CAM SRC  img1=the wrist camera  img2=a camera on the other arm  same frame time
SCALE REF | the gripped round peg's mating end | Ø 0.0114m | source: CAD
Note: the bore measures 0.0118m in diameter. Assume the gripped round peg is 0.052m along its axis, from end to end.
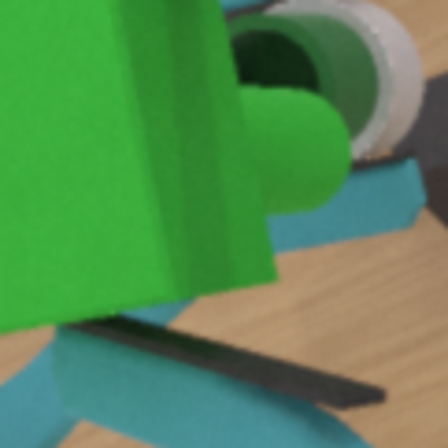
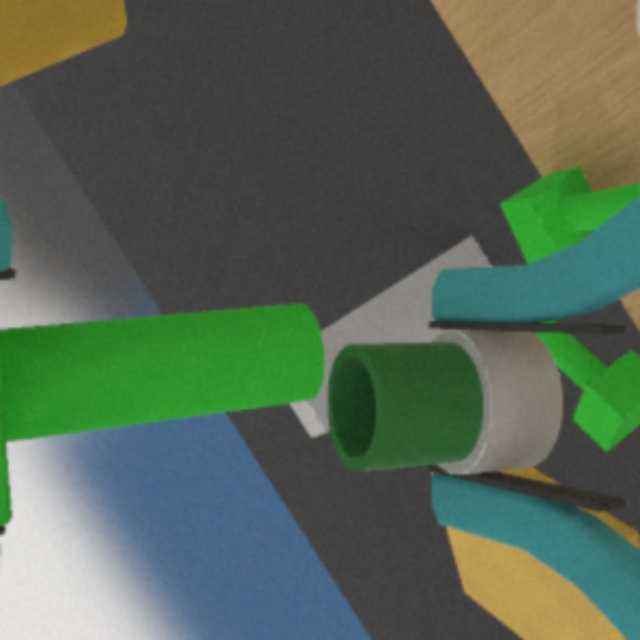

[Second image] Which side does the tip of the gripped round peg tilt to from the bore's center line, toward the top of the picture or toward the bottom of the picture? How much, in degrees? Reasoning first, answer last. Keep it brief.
Tip at (303, 352)
30 mm back along its center line: (35, 381)
If it were straight, that would be at (33, 359)
The difference has a component of 23.0 px toward the bottom of the picture
At about 9.81 px/mm, that's 23.0 / 9.81 = 2.3 mm
Its back end leans asin(2.3 / 30) = 4° that way, so its tip points toward the top of the picture
Answer: up, 4 deg

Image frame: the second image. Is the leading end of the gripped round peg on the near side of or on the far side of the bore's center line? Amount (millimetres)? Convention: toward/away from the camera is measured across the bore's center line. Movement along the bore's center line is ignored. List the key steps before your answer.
The second image: tip at (303, 352), bore at (353, 407)
The first image: tip at (293, 151), bore at (261, 89)
Let g be the gap along the axis, d the offset away from the second image's camera, and s the offset downward in the second image
s ≈ -6.7 mm
In the second image it looks 5.5 mm out along the axis: 0.9 g + 0.43 d + 0.01 s = 5.5
In the first image it looks -2.1 mm out along the axis: 0.37 g - 0.91 d + 0.18 s = -2.1
Solving: g = 4.8 mm, d = 2.9 mm
Answer: far side, 2.9 mm
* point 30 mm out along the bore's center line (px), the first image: (124, 107)
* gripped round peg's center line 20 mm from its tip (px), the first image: (197, 153)
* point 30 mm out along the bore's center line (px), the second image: (88, 422)
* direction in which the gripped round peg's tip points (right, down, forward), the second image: [0.86, -0.08, 0.51]
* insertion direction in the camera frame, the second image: [0.87, 0.00, 0.49]
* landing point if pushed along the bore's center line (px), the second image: (340, 351)
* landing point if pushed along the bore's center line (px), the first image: (310, 147)

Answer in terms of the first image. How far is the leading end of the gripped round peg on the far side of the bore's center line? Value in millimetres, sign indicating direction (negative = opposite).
-3.8

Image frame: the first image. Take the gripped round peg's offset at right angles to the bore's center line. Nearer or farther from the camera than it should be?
nearer
